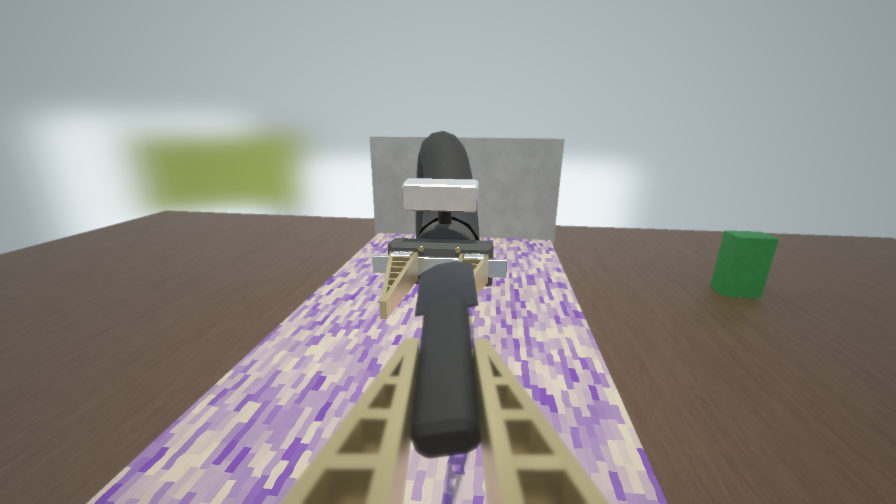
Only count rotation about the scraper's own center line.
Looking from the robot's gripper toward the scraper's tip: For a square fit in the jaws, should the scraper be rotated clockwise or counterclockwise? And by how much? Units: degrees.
11.7° clockwise

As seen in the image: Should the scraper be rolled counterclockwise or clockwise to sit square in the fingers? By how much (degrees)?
11.7° clockwise

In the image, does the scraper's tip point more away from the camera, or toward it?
away
